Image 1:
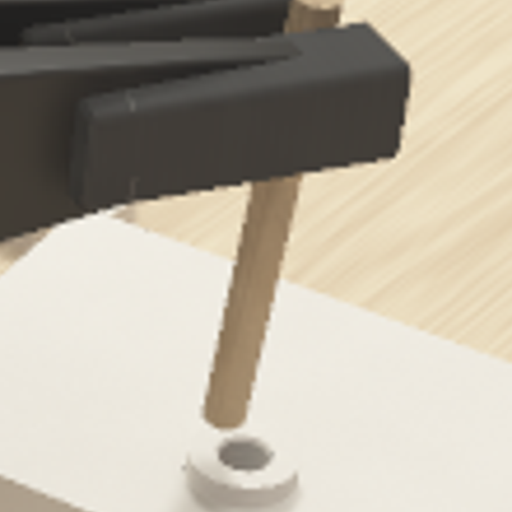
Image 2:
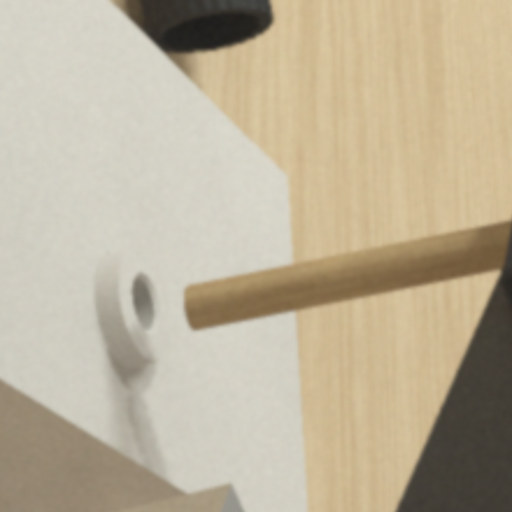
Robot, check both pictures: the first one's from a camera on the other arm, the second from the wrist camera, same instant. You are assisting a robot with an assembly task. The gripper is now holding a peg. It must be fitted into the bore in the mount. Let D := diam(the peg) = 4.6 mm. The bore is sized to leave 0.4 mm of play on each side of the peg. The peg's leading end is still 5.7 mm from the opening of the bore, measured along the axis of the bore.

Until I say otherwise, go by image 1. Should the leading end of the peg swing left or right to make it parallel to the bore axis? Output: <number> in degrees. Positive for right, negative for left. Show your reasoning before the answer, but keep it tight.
Leading end at [223, 415]
30 mm back along its center line: [278, 172]
If it were straight, that would be at [259, 159]
The difference has a component of 20.9 px right
At about 10.5 px/mm, that's 20.9 / 10.5 = 2.0 mm
Its tail end leans asin(2.0 / 30) = 4° that way, so its leading end points left
Answer: +4

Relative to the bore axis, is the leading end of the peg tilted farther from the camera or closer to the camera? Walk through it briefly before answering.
Leading end at [223, 415]
30 mm back along its center line: [278, 172]
If it were straight, that would be at [259, 159]
The difference has a component of 9.2 px closer to the camera
At about 5.45 px/mm, that's 9.2 / 5.45 = 1.7 mm
Its tail end leans asin(1.7 / 30) = 3° that way, so its leading end points farther from the camera
Answer: Farther

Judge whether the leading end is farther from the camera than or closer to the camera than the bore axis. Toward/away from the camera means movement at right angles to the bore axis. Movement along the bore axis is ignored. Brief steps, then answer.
Image 1: leading end at [223, 415], bore at [244, 453]
Image 2: leading end at [191, 308], bore at [146, 303]
Let g be the gap along the axis, d the offset away from image 1's camera, and s the offset to the right in image 1
s ≈ -2.7 mm
In image 1 it looks 3.5 mm out along the axis: 0.81 g + 0.59 d = 3.5
In image 2 it looks 1.6 mm across the axis (down is positive): -1.0 d + 0.07 s = 1.6
Solving: g = 5.6 mm, d = -1.8 mm
Answer: Closer

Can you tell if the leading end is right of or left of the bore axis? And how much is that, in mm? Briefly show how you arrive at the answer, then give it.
Leading end at [223, 415], bore at [244, 453]
Gap along the axis ≈ 5.7 mm
Pushed straight in, it lands at [217, 460]
Its miss has a component of 25.5 px left
Scale that way ≈ 9.57 px/mm
Offset = 25.5 / 9.57 = 2.7 mm
Answer: Left, 2.7 mm

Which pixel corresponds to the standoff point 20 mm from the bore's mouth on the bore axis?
[268, 291]

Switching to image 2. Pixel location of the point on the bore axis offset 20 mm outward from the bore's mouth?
[332, 253]

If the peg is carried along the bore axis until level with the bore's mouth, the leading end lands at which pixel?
[138, 322]
